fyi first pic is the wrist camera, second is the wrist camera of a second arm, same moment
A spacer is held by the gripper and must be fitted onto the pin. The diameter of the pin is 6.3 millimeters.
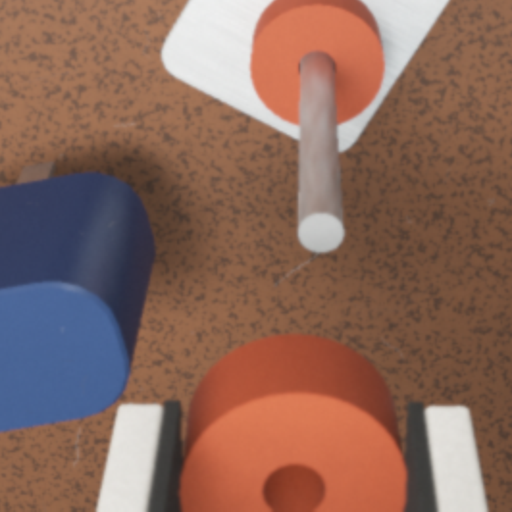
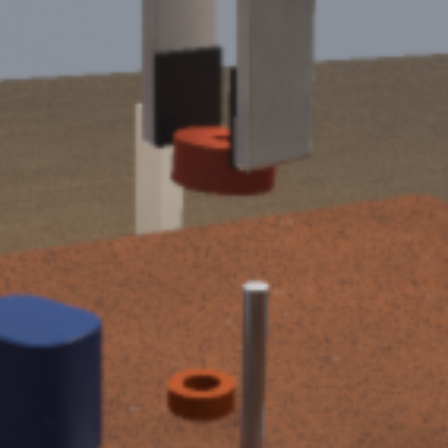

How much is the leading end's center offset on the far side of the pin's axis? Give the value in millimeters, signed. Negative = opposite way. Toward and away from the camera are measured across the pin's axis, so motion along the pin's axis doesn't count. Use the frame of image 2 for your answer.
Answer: -3.3

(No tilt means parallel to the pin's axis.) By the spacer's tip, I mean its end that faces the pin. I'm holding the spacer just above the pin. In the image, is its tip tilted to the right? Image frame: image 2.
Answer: No

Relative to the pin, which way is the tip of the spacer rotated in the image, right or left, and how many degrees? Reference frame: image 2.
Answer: Left, 4 degrees
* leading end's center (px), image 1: x=291, y=423
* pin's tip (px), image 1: x=320, y=232
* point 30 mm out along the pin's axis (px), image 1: x=324, y=381
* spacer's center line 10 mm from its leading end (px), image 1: x=293, y=484
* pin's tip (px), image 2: x=256, y=286
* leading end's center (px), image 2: x=222, y=182
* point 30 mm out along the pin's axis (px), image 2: x=259, y=168
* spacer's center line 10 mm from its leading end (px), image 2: x=226, y=141
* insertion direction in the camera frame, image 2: [-0.03, 0.98, 0.18]
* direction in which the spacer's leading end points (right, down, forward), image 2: [-0.10, 0.98, 0.16]
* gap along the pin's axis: 27.0 mm
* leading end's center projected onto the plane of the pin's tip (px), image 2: x=220, y=290
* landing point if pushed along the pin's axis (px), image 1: x=294, y=285

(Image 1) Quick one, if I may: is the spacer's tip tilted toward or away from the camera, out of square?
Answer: Away

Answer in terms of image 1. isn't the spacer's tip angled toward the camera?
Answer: no

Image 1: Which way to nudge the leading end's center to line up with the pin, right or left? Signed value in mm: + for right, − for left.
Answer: 3.8

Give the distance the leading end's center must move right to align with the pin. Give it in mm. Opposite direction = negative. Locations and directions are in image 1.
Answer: 3.8
